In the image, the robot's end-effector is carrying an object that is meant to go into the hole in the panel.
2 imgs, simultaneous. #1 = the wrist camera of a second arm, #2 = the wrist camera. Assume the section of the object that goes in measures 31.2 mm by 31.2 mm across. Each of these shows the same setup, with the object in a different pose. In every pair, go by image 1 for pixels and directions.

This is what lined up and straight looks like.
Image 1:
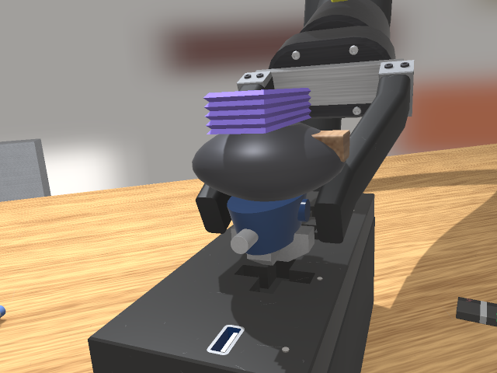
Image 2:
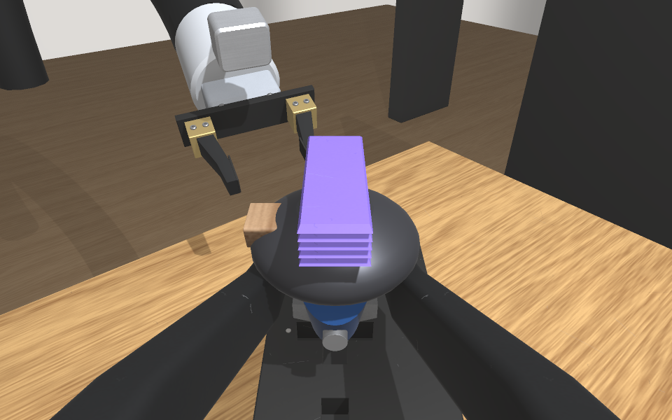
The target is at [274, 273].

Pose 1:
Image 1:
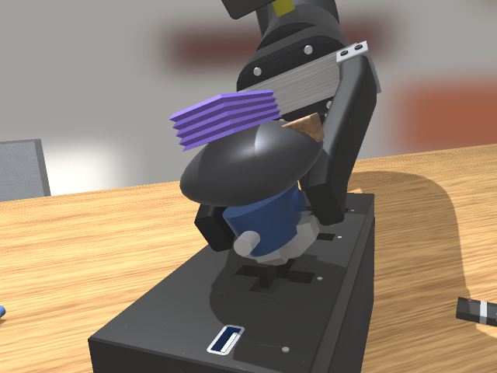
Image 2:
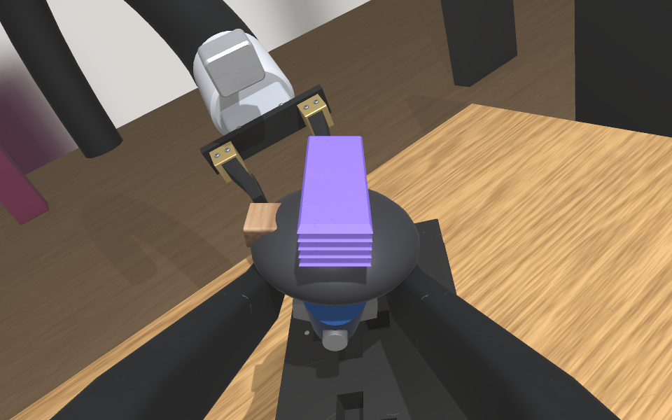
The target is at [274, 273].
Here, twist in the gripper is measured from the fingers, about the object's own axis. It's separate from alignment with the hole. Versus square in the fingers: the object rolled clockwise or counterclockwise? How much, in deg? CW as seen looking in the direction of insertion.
0 degrees

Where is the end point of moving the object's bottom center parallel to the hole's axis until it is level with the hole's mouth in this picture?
[286, 273]

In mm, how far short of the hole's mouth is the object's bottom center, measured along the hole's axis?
6.9 mm

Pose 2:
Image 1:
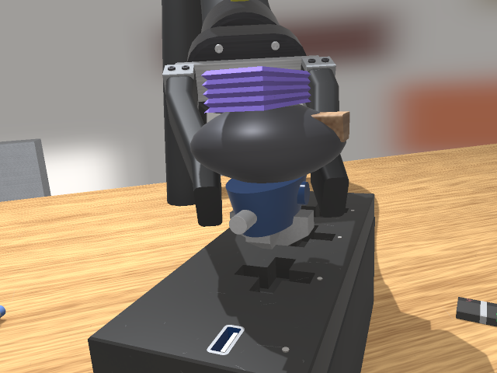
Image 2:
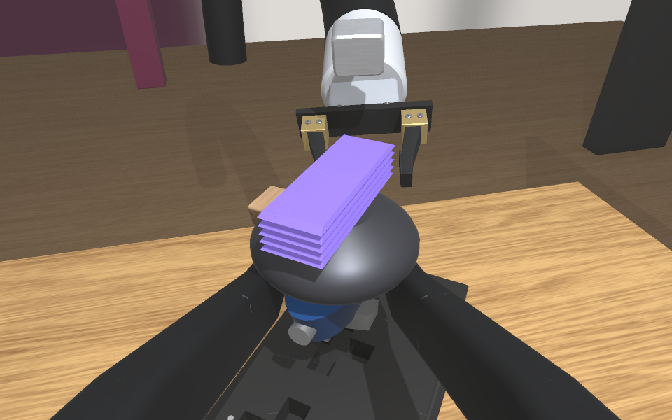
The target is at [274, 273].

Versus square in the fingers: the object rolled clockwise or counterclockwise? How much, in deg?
Clockwise, 25 degrees

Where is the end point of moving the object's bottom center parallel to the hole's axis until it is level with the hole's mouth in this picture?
[274, 273]

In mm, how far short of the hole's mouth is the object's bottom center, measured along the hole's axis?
13.4 mm

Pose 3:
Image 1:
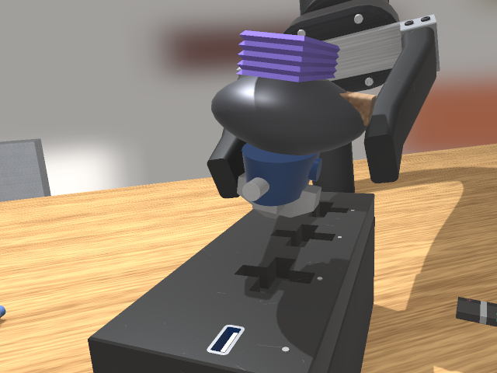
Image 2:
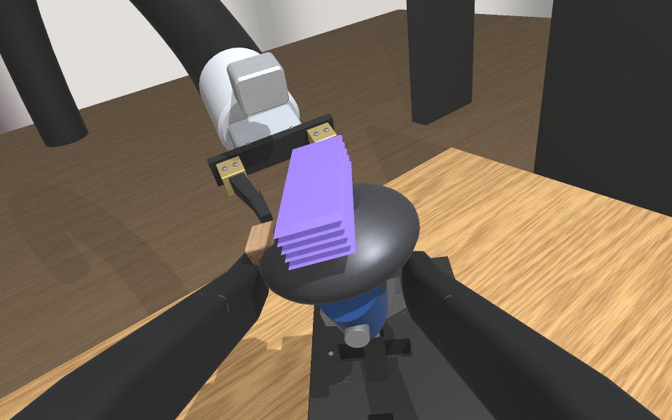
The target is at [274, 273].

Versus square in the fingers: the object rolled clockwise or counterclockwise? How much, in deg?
Clockwise, 1 degree

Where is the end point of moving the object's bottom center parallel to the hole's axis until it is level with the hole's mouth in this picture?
[278, 268]

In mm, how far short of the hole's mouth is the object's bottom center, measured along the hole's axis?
24.3 mm

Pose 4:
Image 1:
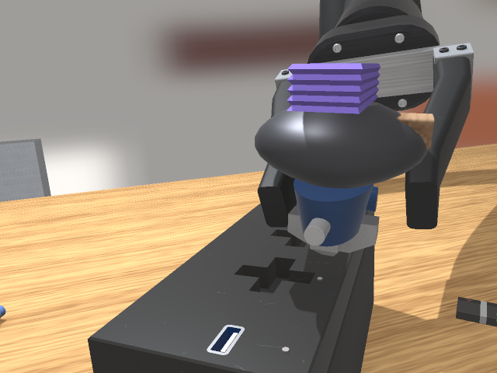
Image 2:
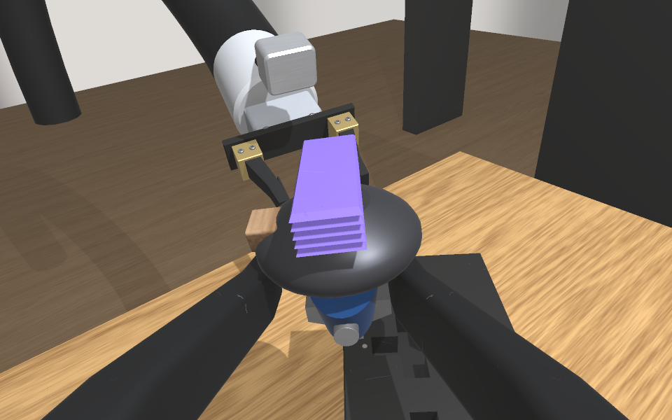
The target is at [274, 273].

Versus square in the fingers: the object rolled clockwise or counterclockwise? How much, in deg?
0 degrees

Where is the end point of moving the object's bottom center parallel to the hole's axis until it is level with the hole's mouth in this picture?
[331, 281]

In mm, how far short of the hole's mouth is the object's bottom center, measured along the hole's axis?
13.8 mm
